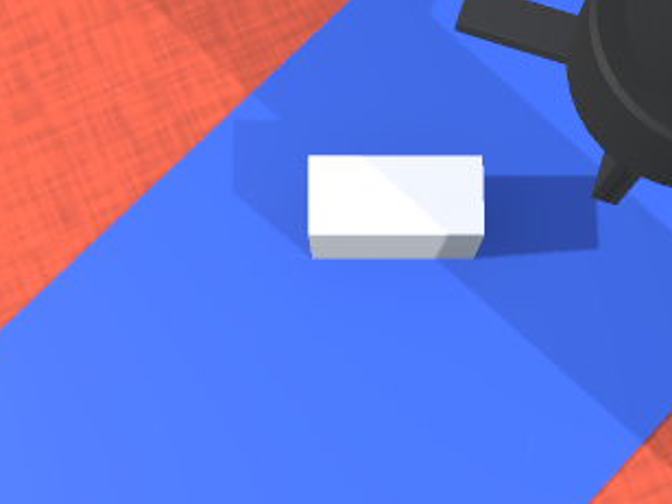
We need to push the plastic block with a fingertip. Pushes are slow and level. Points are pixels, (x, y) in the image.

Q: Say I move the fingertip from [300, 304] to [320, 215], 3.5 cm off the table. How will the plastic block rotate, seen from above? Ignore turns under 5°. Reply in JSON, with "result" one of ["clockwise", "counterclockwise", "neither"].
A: {"result": "clockwise"}

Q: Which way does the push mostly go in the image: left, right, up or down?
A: up
